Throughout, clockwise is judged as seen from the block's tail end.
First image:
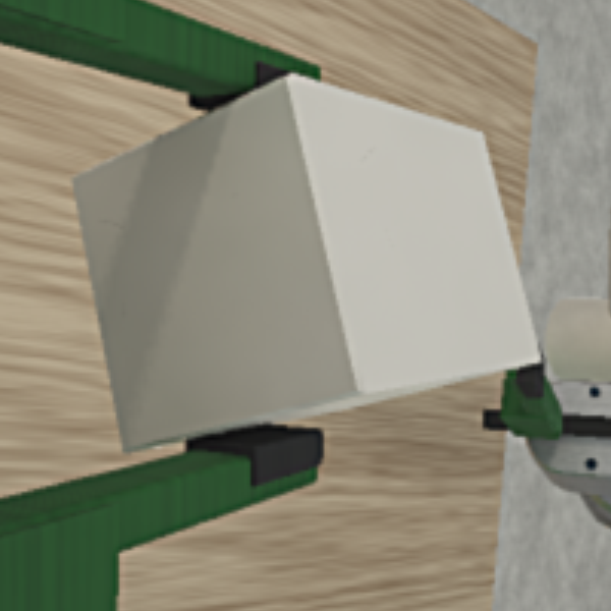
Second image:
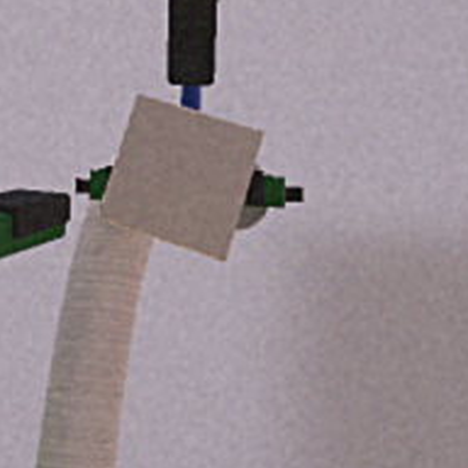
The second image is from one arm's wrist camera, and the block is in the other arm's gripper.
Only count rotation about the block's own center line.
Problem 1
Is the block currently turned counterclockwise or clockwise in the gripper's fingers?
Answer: Counterclockwise

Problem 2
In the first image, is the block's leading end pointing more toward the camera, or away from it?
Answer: Away
